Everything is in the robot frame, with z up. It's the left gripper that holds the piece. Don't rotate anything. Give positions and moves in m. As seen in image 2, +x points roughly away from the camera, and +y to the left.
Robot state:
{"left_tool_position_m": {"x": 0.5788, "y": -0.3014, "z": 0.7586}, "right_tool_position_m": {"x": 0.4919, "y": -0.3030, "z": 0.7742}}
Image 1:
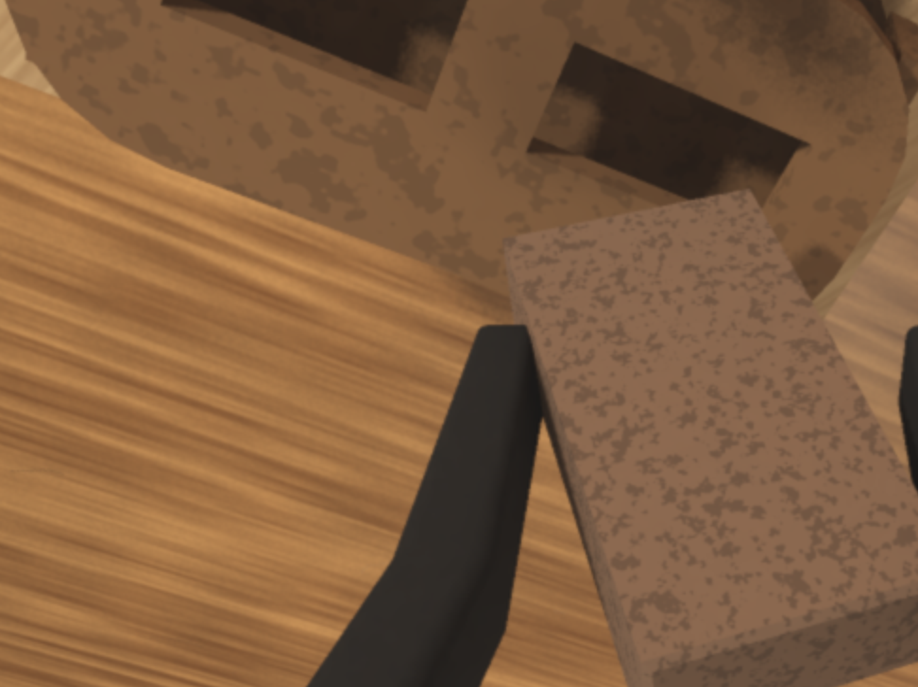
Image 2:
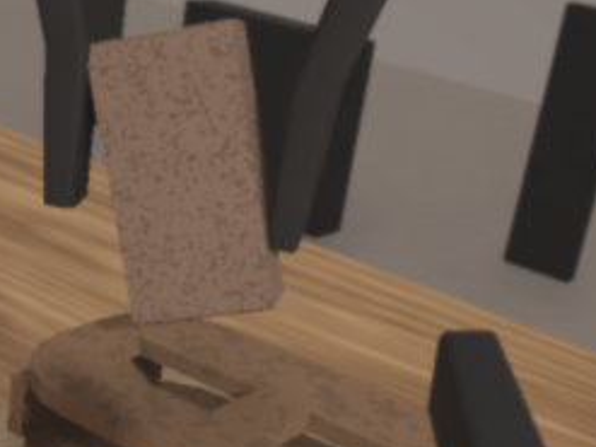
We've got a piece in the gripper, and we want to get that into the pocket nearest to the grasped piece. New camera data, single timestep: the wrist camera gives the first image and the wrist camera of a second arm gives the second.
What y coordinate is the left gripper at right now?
-0.3014 m
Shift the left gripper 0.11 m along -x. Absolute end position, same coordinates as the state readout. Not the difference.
{"x": 0.4688, "y": -0.3014, "z": 0.7586}
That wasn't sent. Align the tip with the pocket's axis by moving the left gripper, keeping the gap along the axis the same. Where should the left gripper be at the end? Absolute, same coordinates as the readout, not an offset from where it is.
{"x": 0.5740, "y": -0.2971, "z": 0.7586}
